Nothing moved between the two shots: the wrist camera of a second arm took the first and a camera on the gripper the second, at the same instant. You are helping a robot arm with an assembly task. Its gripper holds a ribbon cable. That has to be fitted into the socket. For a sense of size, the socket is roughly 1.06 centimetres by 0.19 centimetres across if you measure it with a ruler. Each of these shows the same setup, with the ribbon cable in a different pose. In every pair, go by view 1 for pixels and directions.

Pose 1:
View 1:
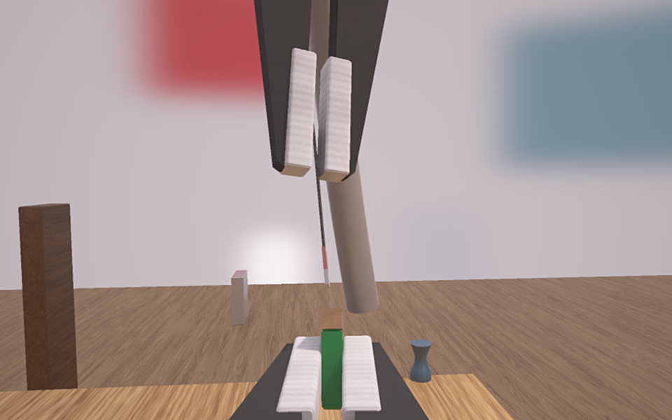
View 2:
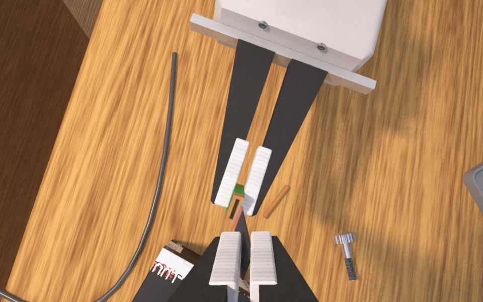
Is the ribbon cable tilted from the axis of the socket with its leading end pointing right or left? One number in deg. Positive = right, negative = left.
5
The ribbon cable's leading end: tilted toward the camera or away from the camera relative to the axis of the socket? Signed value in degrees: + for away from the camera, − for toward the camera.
0
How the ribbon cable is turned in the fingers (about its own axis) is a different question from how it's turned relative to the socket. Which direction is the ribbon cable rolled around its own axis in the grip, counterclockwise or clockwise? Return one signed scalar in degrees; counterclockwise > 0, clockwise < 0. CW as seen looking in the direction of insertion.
-22
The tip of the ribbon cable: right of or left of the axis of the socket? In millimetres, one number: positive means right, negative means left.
-1.2
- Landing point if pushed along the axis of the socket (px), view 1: (327, 310)

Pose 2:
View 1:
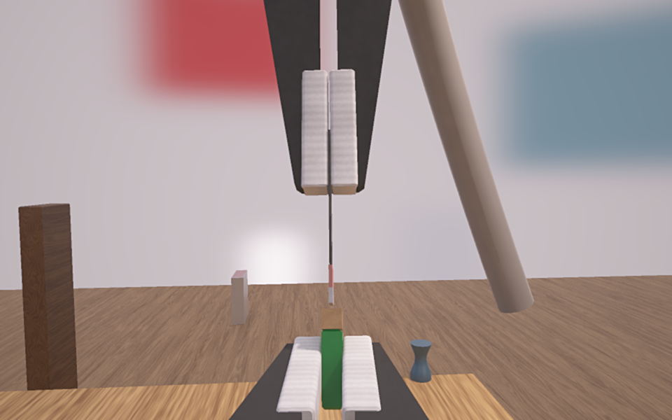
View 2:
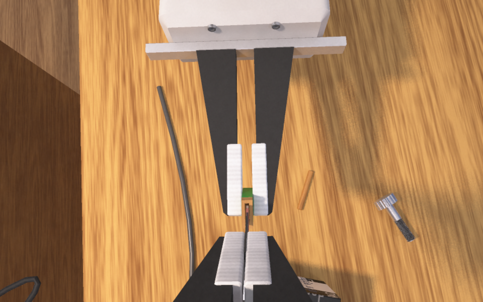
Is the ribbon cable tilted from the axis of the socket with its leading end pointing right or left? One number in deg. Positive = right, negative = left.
0
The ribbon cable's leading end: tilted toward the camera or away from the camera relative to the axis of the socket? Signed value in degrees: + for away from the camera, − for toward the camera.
0
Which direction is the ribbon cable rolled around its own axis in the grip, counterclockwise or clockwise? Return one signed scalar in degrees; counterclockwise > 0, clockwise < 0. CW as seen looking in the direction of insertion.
0
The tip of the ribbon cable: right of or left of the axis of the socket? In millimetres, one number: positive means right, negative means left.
-0.2
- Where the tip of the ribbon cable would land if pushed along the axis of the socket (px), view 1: (331, 310)

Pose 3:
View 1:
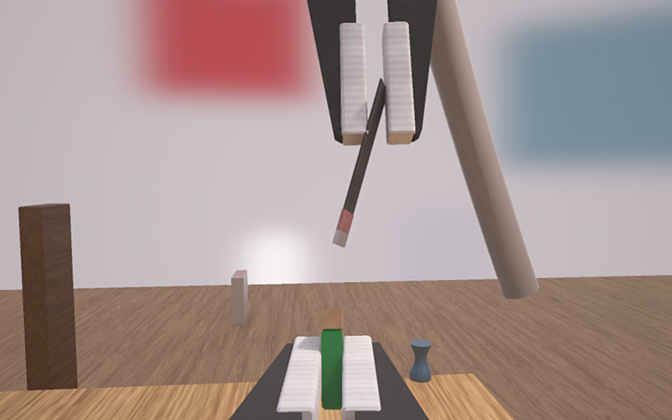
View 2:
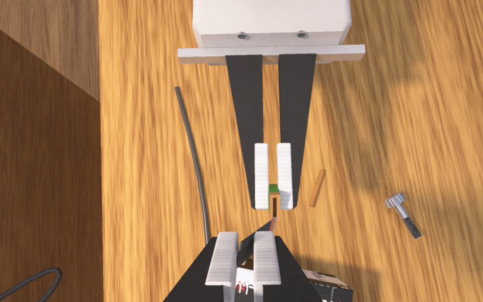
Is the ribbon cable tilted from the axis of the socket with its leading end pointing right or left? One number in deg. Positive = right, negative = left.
-17
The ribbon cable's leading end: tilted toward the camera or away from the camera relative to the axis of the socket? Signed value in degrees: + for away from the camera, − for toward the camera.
10
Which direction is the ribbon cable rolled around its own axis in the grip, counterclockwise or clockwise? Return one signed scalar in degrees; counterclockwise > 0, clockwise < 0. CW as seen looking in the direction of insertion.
-16
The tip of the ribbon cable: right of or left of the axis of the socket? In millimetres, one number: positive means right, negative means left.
2.0
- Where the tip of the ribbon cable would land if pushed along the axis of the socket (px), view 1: (339, 311)

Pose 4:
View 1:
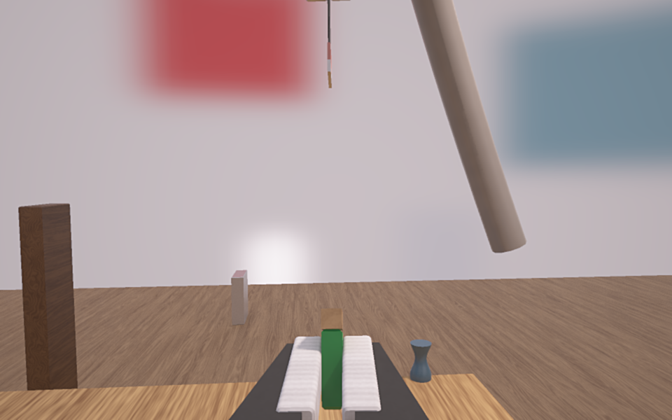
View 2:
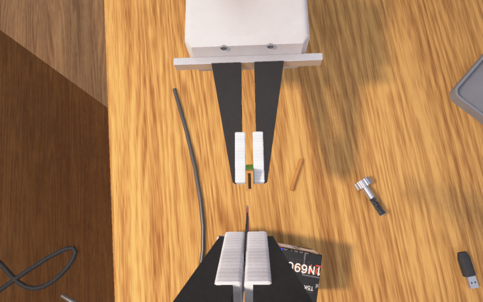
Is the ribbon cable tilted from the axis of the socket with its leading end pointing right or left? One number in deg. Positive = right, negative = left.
0
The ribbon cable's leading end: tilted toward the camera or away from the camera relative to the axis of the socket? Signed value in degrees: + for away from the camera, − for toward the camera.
0
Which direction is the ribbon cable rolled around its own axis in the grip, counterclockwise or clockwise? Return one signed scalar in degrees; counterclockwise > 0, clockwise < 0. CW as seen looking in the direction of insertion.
0
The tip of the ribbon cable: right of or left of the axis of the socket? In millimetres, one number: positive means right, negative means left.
0.0
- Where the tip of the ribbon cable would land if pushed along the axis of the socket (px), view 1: (332, 310)

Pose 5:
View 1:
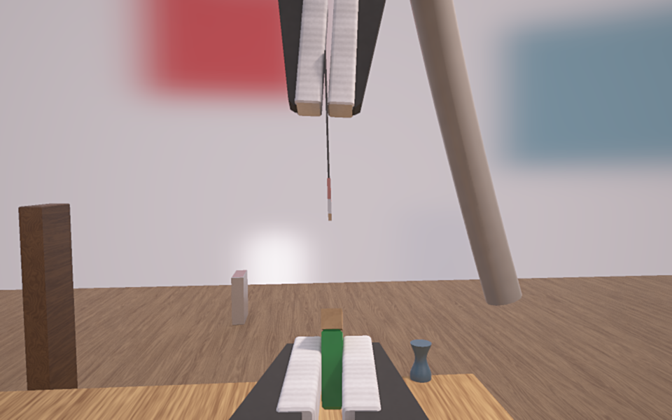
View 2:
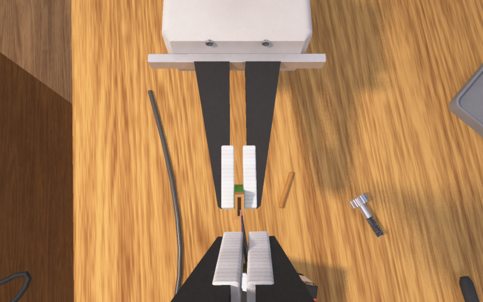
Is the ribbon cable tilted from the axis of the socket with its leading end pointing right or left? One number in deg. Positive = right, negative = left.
1
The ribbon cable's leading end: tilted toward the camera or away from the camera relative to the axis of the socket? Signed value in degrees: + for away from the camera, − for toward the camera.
3
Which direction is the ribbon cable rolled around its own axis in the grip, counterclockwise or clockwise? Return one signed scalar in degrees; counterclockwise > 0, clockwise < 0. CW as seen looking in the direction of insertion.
0
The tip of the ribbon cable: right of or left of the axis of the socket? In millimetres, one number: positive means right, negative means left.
-0.4
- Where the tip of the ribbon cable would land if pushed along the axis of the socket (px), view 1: (330, 310)
